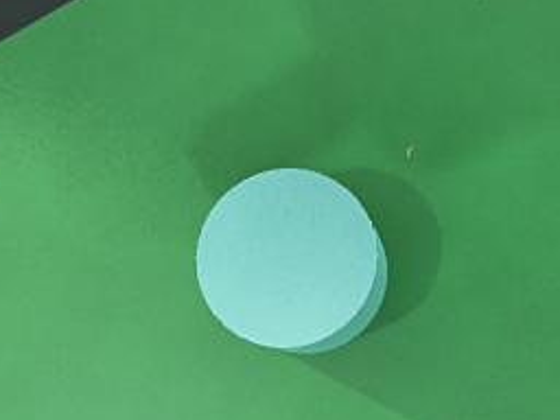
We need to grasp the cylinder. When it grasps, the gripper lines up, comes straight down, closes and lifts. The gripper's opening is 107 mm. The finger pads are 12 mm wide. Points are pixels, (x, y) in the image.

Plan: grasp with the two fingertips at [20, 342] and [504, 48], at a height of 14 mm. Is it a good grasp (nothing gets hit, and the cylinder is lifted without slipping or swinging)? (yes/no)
no
